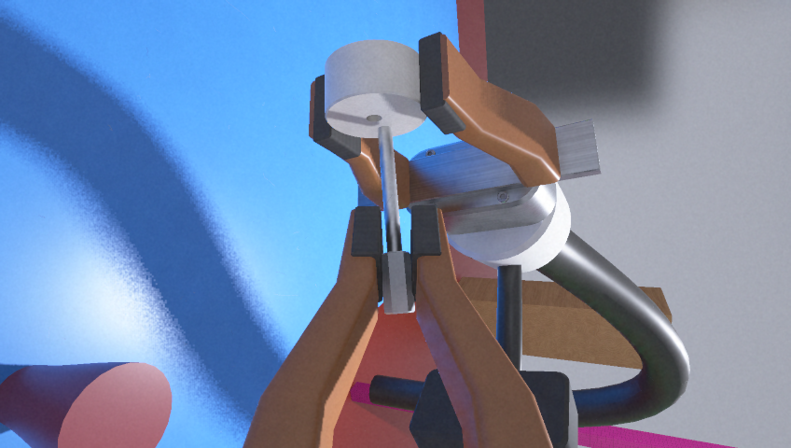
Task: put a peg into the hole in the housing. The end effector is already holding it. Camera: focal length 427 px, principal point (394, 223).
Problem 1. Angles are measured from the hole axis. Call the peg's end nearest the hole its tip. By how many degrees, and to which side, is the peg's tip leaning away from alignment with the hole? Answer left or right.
2 degrees, left
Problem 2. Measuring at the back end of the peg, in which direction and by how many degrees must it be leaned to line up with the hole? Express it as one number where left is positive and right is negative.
+2°
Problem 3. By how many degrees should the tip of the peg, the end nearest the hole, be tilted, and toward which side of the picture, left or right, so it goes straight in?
2° to the right
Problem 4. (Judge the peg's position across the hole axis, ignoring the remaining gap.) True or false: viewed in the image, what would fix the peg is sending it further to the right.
False
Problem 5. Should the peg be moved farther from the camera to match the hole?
No
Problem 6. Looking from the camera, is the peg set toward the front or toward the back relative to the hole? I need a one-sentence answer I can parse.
It is set toward the back.
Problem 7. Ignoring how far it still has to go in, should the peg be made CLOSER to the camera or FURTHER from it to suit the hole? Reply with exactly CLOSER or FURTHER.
CLOSER
